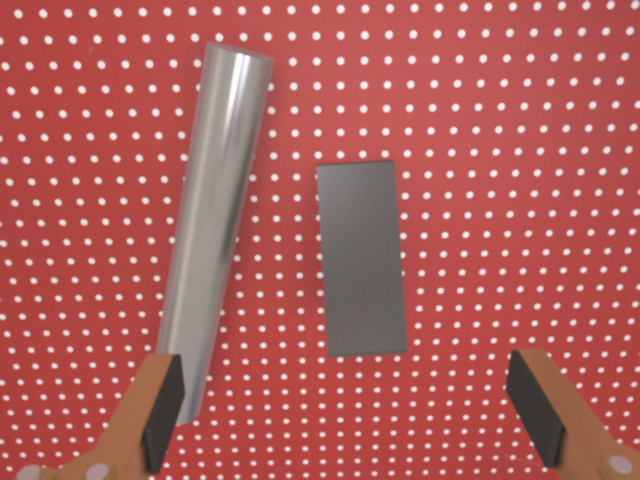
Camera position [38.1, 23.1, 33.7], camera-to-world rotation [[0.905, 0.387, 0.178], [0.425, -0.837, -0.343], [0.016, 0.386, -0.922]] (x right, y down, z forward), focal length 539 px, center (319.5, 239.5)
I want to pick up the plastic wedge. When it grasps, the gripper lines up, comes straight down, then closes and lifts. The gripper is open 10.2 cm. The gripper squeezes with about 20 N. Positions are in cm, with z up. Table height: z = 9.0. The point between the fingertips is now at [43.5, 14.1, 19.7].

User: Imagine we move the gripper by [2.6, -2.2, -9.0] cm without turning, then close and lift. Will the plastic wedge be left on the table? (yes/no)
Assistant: no

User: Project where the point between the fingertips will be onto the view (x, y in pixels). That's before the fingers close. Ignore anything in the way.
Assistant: [363, 310]

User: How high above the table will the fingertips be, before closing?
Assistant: 1.6 cm

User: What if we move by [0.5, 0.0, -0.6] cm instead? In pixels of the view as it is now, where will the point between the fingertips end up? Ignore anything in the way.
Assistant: [358, 366]

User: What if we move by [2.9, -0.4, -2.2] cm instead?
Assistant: [408, 370]

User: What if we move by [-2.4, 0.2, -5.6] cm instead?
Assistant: [287, 262]
